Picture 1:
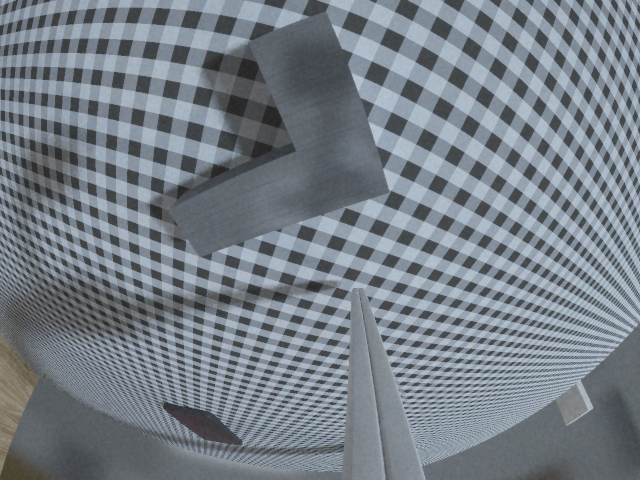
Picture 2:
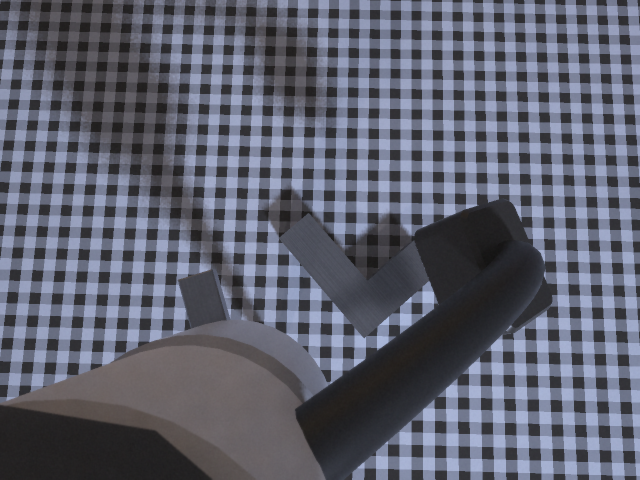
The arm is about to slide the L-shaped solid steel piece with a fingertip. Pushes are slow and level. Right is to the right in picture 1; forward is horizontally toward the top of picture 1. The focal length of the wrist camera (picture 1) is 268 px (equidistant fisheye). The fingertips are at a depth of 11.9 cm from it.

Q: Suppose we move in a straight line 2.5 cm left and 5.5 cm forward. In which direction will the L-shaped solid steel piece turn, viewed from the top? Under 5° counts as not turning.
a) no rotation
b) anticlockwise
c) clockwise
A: a
